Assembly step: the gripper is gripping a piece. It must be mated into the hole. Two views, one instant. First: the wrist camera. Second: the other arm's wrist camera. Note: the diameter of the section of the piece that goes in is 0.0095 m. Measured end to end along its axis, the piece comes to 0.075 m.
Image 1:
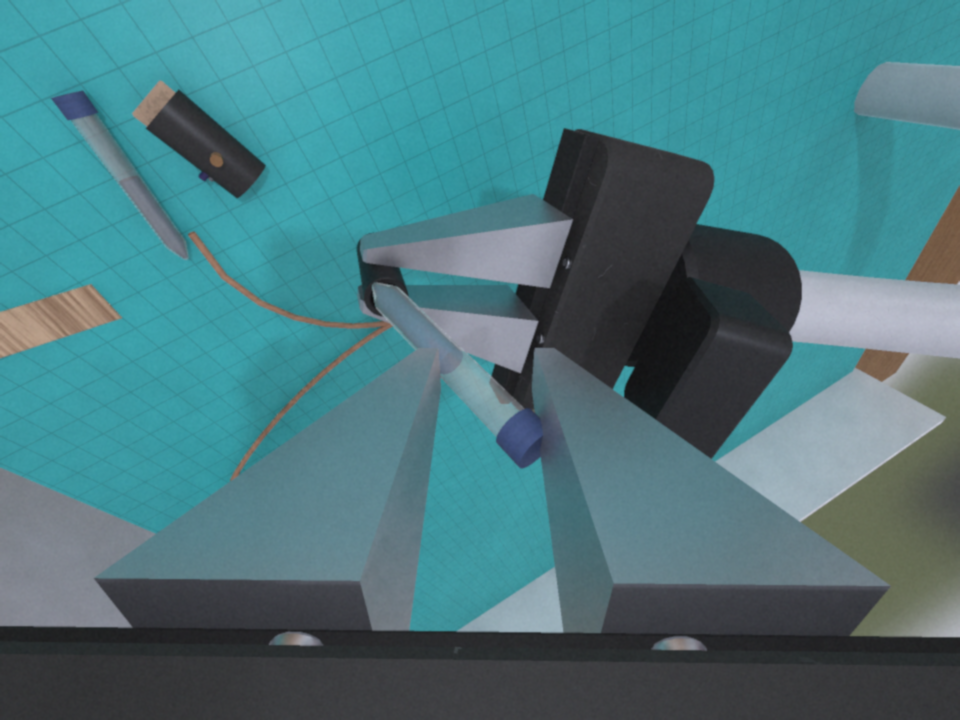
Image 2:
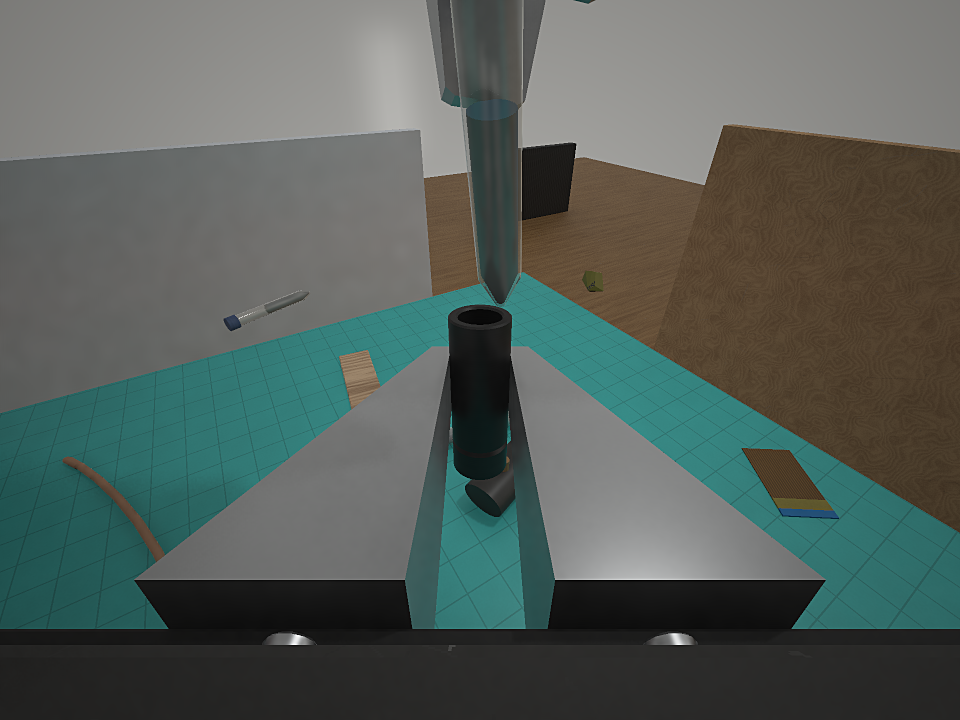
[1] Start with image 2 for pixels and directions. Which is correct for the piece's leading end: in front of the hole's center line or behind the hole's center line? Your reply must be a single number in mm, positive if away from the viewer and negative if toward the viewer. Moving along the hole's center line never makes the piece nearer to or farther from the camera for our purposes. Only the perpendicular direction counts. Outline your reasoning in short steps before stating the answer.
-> Image 2: tip at (500, 303), hole at (480, 315)
Image 1: tip at (375, 285), hole at (386, 298)
Let g be the gap along the axis, d the offset away from image 2's camera, and s the offset to the right in image 2
s ≈ 4.8 mm
In image 2 it looks 2.8 mm out along the axis: 0.93 g + 0.37 d - 0.01 s = 2.8
In image 1 it looks -2.5 mm across the axis (right is positive): -0.95 d + 0.33 s = -2.5
Solving: g = 1.4 mm, d = 4.3 mm
So: 4.3
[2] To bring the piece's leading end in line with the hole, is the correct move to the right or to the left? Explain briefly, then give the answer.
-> Tip at (500, 303), hole at (480, 315)
Gap along the axis ≈ 1.3 mm
Pushed straight in, it lands at (500, 308)
Its miss has a component of 20.5 px to the right
Scale that way ≈ 4.31 px/mm
Offset = 20.5 / 4.31 = 4.8 mm
So: left
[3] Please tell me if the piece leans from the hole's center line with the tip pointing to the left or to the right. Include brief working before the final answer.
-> Tip at (500, 303)
50 mm back along its center line: (488, 41)
If it were straight, that would be at (507, 35)
The difference has a component of 19.8 px to the left
At about 6.34 px/mm, that's 19.8 / 6.34 = 3.1 mm
Its rear end leans asin(3.1 / 50) = 4° that way, so its tip points to the right
So: right
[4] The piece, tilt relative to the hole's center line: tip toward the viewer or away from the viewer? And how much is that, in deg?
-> away, 24 degrees
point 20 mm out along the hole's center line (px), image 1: (394, 329)
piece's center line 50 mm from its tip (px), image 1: (470, 382)
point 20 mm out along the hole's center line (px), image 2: (480, 223)
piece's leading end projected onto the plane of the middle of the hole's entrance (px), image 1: (374, 283)
